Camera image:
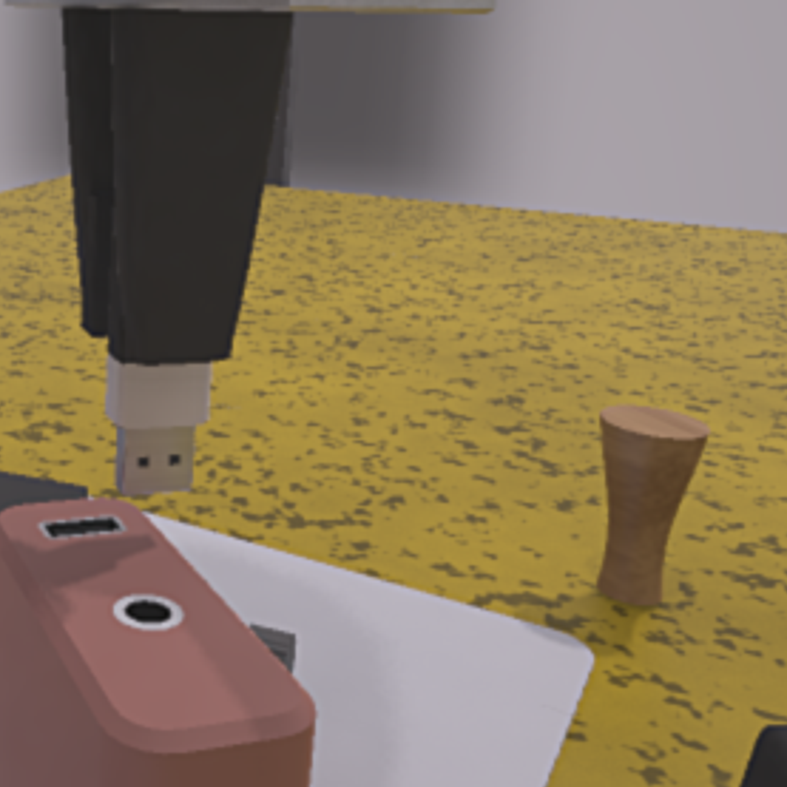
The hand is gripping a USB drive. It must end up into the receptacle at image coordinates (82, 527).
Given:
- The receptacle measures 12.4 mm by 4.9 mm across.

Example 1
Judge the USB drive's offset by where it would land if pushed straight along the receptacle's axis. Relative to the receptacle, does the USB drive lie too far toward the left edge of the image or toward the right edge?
It lies too far toward the right edge.
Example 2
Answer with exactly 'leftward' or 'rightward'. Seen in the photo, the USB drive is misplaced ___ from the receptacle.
rightward
